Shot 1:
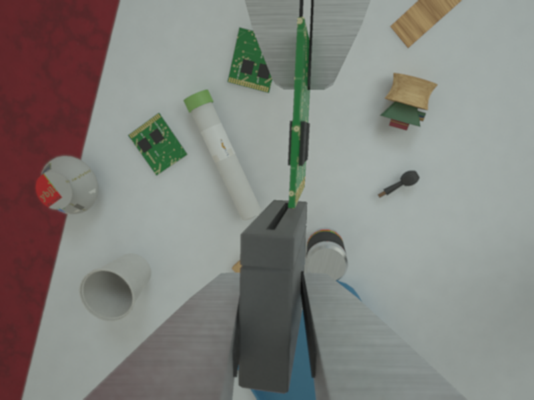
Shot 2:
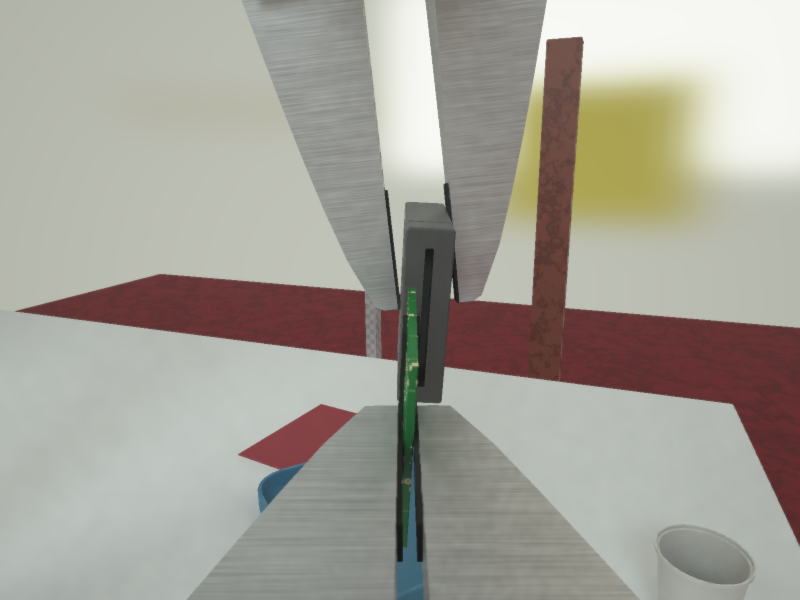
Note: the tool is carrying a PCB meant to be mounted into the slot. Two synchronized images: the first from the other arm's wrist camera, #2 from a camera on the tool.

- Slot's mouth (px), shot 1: (281, 213)
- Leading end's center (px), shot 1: (297, 196)
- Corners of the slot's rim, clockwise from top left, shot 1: (285, 202), (291, 202), (274, 230), (265, 229)
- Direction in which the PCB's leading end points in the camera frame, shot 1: [-0.04, 0.98, 0.19]
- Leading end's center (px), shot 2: (408, 358)
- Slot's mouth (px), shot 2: (424, 320)
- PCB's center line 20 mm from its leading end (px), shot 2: (407, 397)
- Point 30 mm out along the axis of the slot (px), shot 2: (430, 378)
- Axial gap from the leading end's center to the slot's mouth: 3.7 mm
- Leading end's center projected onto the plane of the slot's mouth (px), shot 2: (407, 351)
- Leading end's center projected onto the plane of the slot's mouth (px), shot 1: (297, 208)

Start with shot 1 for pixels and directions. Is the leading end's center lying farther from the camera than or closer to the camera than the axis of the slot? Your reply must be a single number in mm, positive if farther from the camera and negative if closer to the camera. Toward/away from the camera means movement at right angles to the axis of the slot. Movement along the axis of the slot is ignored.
+8.0

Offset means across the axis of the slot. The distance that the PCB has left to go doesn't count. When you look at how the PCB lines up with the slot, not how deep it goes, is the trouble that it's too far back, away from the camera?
Yes

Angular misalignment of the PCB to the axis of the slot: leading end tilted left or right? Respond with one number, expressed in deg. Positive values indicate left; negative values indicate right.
+1

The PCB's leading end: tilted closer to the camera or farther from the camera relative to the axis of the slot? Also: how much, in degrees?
1° farther

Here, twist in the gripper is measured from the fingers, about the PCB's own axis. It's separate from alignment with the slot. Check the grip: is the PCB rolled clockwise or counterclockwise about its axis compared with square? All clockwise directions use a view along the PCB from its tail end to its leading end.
Clockwise
